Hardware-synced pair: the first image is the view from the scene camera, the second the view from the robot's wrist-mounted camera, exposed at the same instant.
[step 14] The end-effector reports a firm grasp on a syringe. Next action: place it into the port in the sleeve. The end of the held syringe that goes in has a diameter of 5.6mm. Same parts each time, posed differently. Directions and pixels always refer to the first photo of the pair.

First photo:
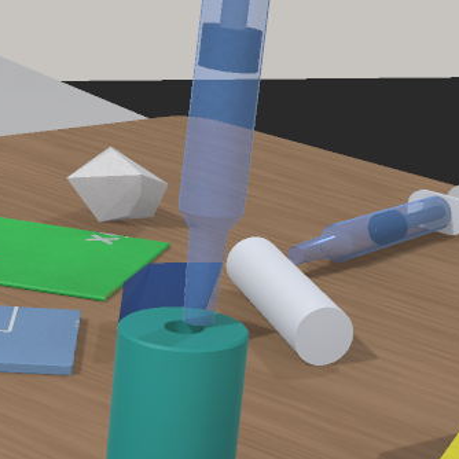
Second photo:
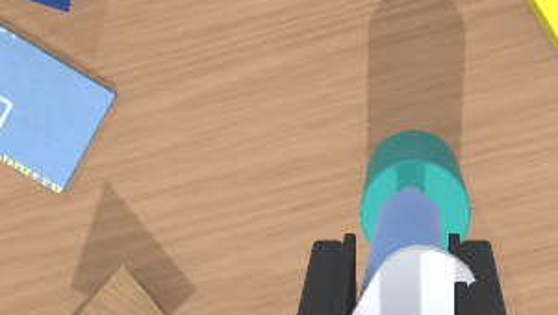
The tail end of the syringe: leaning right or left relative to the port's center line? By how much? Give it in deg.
Right, 1°
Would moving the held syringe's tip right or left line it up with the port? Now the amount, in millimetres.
Left, 1.9 mm
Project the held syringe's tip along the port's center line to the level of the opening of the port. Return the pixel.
(197, 323)
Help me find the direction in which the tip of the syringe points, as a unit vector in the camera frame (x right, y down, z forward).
[-0.15, 0.97, 0.17]

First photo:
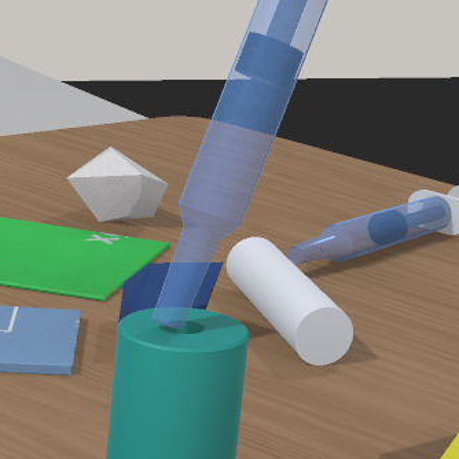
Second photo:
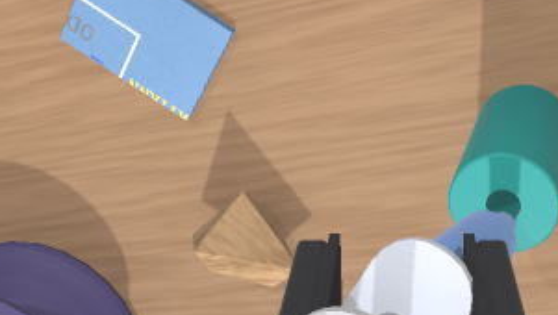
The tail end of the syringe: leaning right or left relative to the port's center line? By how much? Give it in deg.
Right, 16°
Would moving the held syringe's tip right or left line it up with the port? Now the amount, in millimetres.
Right, 2.6 mm
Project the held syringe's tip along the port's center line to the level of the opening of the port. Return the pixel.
(165, 330)
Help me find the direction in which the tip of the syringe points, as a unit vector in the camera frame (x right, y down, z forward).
[-0.35, 0.93, -0.09]

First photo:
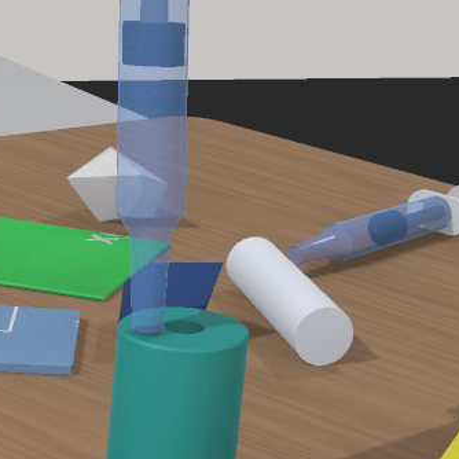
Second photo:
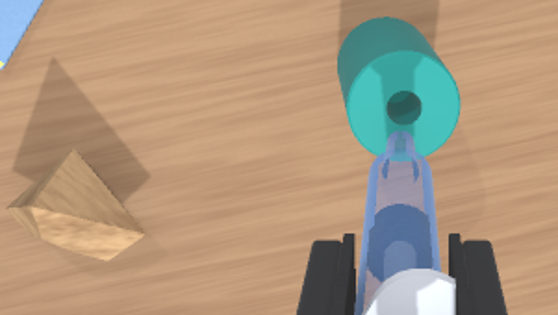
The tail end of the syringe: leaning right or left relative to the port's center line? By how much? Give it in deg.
Left, 4°
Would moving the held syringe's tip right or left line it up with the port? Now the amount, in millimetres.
Right, 5.1 mm
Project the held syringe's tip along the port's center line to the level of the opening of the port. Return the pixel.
(147, 331)
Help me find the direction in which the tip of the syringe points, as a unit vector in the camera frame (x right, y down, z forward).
[-0.06, 0.99, 0.13]

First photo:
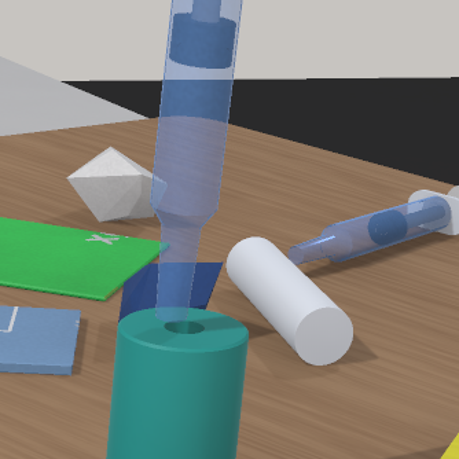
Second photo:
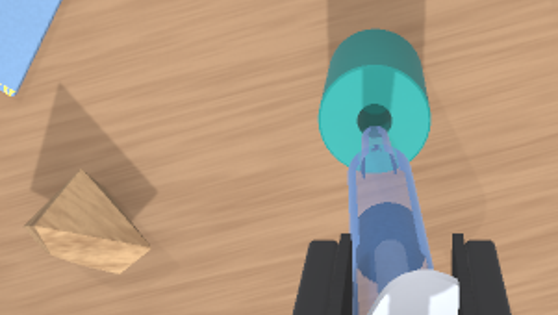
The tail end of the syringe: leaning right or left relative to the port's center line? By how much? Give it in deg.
Right, 1°
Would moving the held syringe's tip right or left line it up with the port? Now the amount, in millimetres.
Right, 2.0 mm
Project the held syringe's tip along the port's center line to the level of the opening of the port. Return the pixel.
(170, 329)
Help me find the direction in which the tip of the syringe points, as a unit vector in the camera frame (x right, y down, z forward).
[-0.17, 0.95, 0.25]
